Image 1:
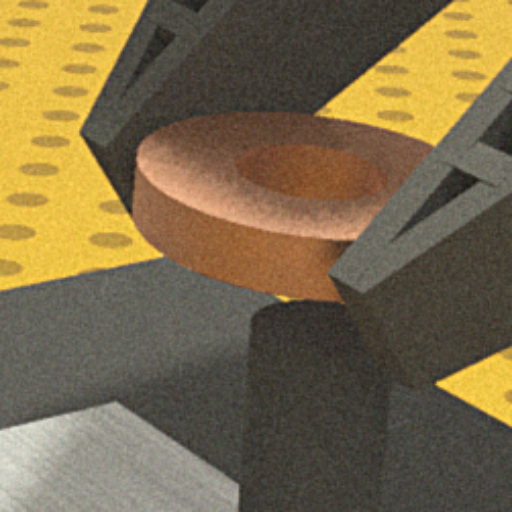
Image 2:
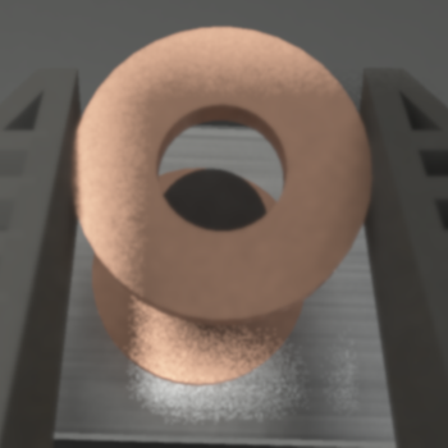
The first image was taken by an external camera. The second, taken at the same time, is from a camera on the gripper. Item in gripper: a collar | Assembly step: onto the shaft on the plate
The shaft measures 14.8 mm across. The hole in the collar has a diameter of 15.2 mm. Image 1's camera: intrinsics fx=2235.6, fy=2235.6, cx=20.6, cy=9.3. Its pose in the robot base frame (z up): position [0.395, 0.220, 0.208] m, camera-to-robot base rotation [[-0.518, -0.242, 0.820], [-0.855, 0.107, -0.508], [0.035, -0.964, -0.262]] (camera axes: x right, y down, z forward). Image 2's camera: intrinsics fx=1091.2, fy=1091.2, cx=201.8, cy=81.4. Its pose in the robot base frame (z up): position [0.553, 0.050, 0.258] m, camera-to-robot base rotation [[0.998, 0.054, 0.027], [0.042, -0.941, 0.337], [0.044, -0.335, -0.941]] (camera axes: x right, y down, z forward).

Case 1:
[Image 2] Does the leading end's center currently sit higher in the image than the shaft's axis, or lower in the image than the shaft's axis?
Higher
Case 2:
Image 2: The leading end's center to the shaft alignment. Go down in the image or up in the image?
Down
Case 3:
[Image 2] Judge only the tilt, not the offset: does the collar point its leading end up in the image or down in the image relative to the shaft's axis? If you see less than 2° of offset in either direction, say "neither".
neither
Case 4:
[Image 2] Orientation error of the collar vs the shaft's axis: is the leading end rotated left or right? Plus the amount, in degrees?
Right, 3°
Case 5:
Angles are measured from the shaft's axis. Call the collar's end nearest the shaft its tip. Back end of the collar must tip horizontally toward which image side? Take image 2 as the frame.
Right
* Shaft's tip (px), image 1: (322, 327)
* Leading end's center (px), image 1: (304, 230)
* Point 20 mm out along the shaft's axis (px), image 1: (336, 141)
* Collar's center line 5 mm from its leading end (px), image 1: (309, 184)
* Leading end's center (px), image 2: (220, 180)
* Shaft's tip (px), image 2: (211, 223)
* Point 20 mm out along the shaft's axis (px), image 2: (221, 185)
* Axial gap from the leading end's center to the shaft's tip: 10.9 mm
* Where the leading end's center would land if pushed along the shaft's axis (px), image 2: (215, 200)
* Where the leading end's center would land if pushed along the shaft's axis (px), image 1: (296, 331)
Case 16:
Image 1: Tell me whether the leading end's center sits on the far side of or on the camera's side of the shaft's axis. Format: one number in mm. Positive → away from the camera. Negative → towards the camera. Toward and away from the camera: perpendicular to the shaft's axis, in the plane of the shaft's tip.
-1.6
